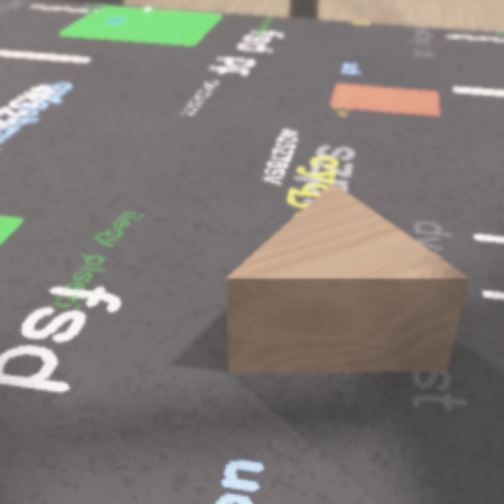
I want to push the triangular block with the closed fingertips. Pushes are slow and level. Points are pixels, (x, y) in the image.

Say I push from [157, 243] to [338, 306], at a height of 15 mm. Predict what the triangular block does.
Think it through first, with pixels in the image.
In the image, it goes mostly right.
The center of mass is at [337, 288].
The push's line passes below the center of mass.
Pushing right, below the center of mass, turns it counterclockwise.
Answer: It slides, and turns counterclockwise by about 40° (seen from above).
